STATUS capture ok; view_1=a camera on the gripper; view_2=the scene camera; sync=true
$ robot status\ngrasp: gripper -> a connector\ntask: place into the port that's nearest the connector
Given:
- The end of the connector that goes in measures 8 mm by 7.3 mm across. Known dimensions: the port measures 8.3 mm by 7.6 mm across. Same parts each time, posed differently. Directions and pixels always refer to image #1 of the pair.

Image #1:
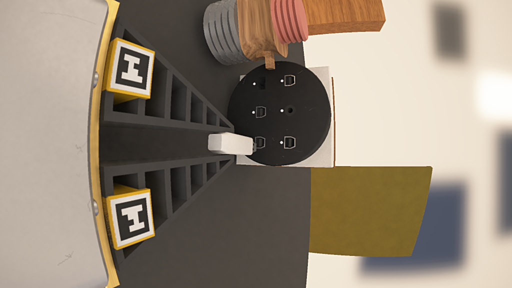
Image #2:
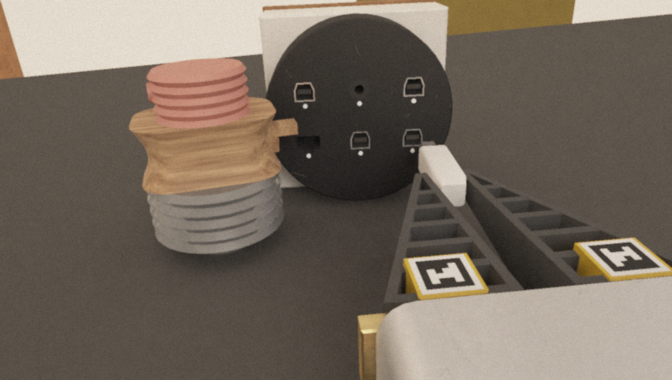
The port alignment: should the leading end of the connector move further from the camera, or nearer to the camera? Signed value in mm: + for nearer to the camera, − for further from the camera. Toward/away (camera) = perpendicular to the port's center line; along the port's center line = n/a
1

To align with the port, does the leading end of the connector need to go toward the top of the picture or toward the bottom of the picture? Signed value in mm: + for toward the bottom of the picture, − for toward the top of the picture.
-5

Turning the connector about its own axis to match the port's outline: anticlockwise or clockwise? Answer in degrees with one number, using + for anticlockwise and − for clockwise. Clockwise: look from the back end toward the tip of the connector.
0
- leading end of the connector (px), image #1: (252, 147)
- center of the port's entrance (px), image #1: (260, 142)
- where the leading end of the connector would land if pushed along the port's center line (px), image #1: (258, 148)

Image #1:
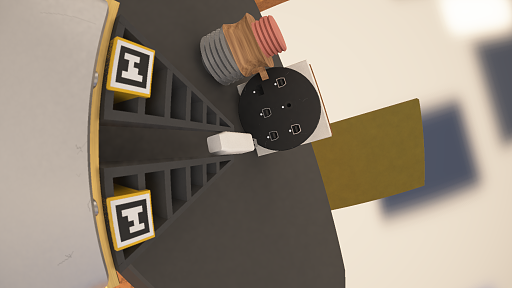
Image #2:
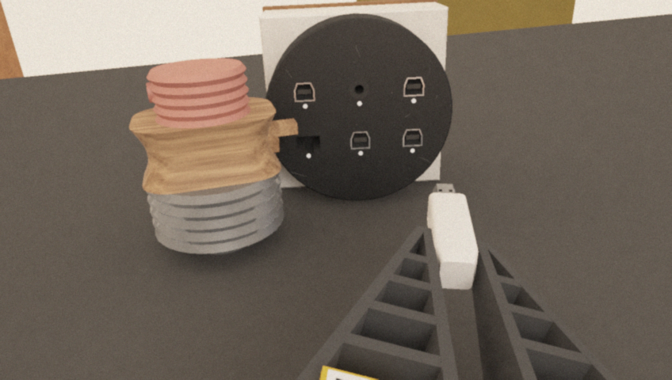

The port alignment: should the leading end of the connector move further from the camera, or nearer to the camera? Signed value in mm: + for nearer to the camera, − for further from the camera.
-2

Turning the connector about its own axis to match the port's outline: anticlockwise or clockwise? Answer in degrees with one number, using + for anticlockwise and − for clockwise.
1
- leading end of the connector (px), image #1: (252, 143)
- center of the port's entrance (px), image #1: (273, 135)
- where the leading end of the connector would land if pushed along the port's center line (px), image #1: (275, 135)

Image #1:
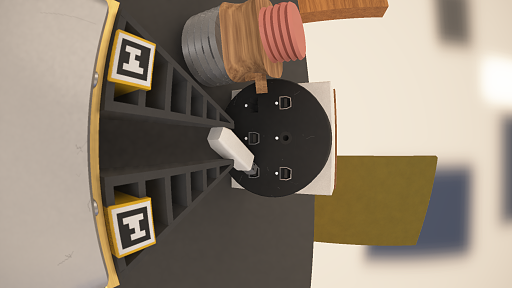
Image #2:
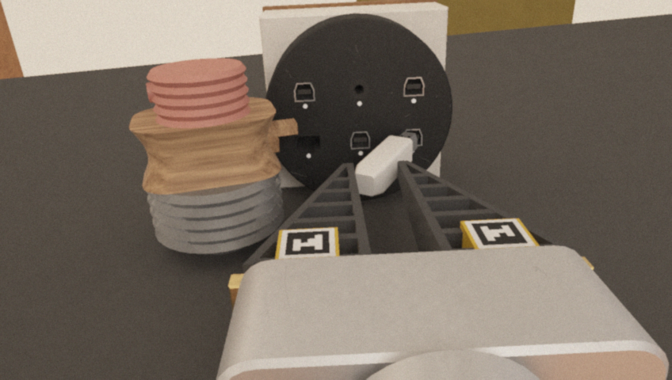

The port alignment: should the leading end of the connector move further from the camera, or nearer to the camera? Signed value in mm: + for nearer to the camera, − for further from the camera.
-1

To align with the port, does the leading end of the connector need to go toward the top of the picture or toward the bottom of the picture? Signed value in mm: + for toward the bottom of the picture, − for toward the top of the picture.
2

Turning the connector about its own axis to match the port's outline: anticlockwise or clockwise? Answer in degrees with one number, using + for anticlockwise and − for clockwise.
0
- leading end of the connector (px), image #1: (252, 169)
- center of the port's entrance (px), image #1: (253, 171)
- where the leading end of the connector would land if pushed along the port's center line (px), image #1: (254, 169)

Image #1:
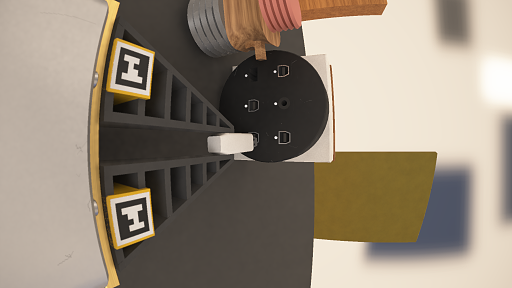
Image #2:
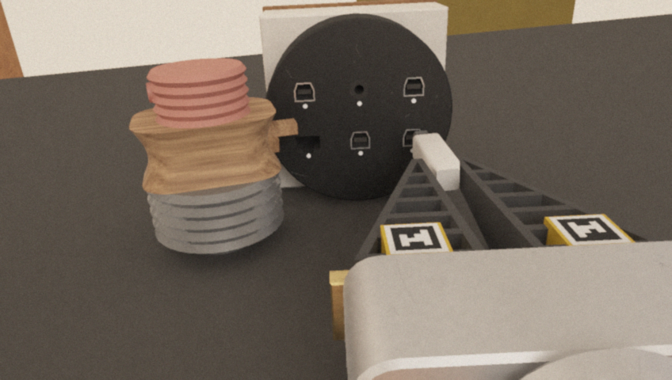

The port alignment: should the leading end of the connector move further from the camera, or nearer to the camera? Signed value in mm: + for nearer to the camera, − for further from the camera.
-1

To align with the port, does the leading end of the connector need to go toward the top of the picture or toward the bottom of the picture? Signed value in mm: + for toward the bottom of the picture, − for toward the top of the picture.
-3

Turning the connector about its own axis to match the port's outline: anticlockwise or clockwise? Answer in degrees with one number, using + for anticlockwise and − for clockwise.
-2
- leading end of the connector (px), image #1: (252, 142)
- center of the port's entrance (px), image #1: (253, 137)
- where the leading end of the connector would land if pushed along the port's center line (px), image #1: (254, 142)

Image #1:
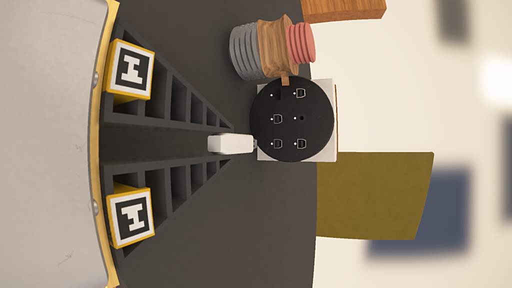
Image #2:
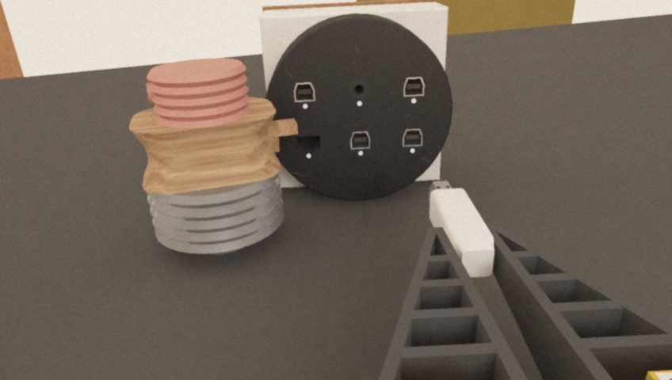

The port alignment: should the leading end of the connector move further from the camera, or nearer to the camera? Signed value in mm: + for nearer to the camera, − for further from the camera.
0

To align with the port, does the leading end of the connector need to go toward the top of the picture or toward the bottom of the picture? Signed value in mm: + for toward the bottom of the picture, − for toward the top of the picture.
0

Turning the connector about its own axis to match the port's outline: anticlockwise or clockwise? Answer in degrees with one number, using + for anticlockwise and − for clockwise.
0
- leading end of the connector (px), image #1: (252, 143)
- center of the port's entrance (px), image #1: (277, 143)
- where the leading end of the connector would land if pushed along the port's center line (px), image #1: (277, 143)
